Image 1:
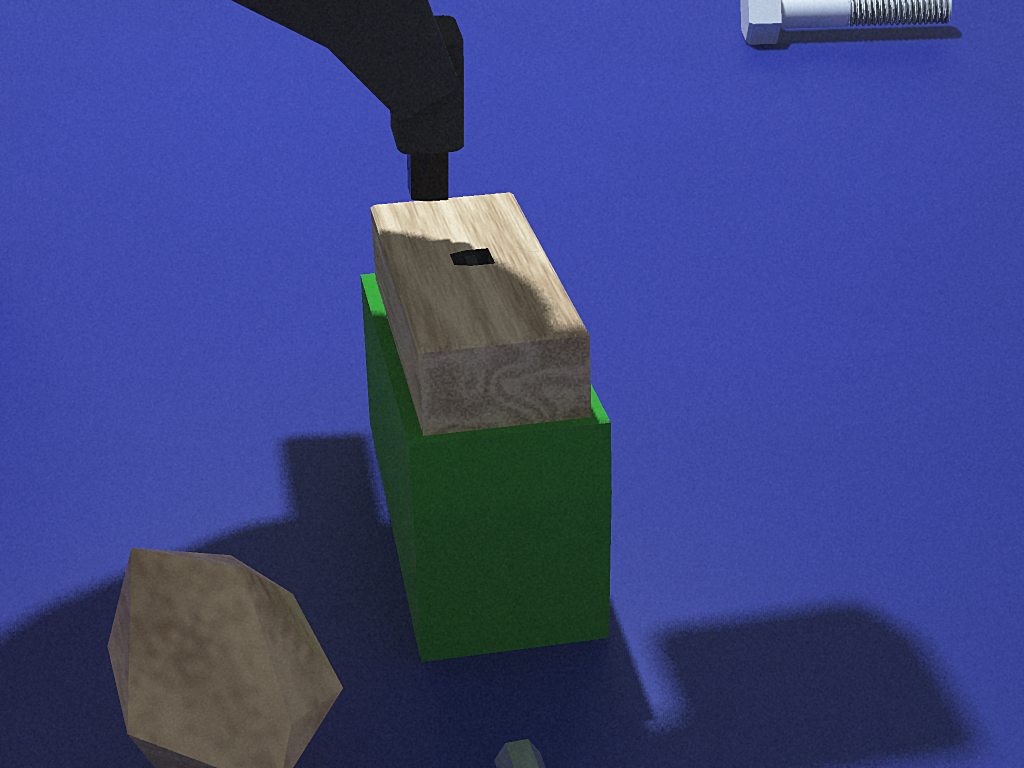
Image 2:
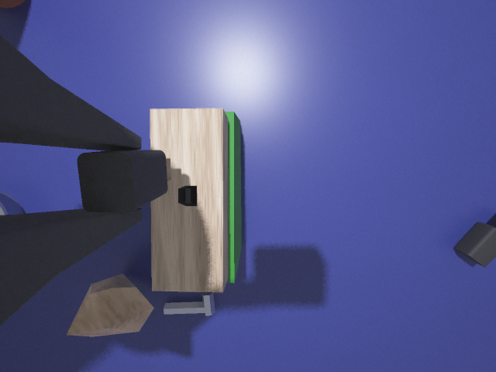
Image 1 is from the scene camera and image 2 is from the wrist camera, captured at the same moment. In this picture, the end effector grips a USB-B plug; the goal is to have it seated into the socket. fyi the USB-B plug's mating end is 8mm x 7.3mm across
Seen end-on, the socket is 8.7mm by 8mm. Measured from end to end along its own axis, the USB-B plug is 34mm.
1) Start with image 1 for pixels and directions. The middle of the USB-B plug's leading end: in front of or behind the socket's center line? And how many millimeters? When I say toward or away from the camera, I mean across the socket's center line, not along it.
9.9 mm behind
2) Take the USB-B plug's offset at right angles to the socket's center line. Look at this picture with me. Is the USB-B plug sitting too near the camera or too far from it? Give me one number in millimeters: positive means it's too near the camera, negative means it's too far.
-9.9 mm
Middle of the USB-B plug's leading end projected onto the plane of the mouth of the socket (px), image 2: (171, 169)
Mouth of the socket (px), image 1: (471, 257)
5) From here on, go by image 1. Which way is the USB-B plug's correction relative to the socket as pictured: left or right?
Right
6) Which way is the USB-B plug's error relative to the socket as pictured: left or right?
Left
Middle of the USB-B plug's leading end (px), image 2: (161, 168)
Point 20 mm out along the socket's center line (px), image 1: (467, 160)
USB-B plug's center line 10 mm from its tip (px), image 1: (427, 147)
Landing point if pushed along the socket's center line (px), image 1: (430, 241)
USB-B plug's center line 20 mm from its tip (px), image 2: (135, 175)
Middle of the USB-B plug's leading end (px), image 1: (427, 192)
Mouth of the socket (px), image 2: (187, 195)
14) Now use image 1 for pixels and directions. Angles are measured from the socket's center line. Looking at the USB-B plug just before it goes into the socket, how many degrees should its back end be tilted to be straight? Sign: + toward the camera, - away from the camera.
-7.9°
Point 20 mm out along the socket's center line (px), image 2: (169, 199)
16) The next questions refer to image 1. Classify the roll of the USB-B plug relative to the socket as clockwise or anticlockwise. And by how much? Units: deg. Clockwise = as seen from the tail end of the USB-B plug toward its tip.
0.0 deg
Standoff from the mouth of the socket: 10.4 mm
